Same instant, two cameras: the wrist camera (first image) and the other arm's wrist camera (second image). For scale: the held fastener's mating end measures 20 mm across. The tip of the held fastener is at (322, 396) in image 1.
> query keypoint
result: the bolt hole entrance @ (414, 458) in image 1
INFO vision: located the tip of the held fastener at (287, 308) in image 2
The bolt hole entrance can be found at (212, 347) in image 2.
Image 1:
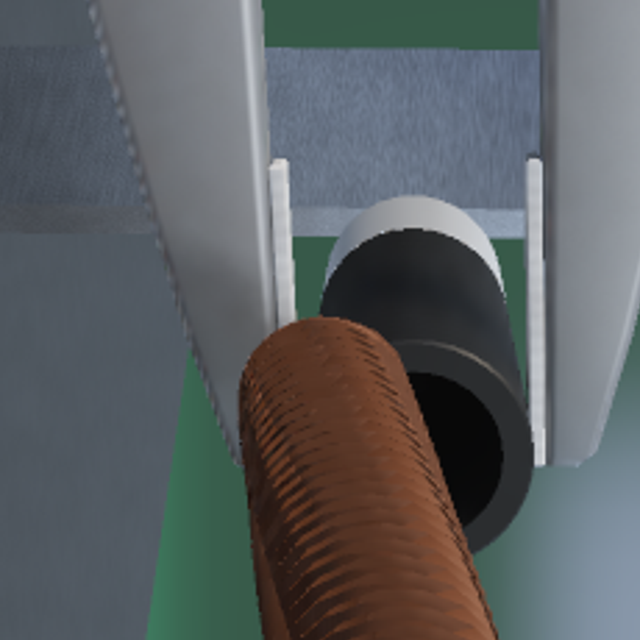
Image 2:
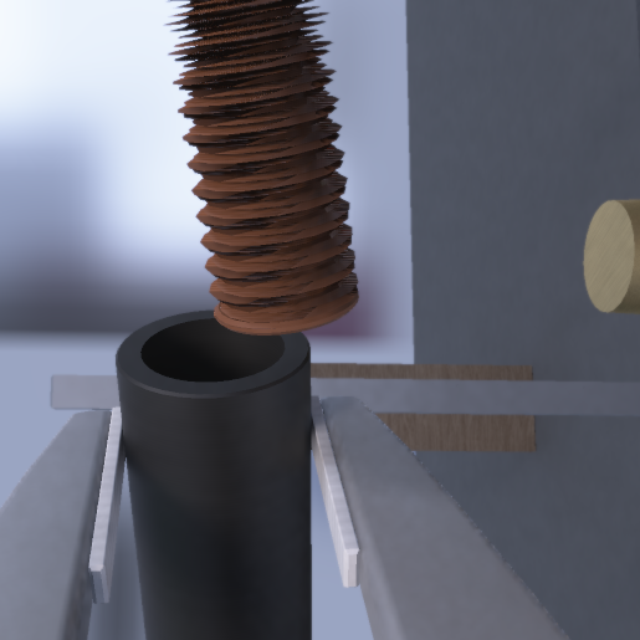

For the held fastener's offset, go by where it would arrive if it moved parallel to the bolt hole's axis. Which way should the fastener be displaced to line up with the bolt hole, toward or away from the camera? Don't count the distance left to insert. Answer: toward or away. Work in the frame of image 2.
away
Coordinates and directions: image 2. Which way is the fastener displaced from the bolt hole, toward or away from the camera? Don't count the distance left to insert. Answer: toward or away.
toward
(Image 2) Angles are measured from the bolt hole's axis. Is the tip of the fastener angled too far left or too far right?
Too far right
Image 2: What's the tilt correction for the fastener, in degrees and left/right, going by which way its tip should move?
6.6° left
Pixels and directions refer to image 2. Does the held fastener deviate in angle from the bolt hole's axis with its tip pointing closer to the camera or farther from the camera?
closer
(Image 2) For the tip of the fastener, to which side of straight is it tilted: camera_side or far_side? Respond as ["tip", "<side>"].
["tip", "camera_side"]
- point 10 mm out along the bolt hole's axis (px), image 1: (415, 483)
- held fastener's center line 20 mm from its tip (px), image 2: (265, 160)
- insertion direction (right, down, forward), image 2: [0.04, 0.90, 0.43]
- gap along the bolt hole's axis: 11 mm
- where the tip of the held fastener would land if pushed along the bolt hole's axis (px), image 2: (288, 378)
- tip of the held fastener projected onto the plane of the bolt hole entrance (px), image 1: (326, 373)
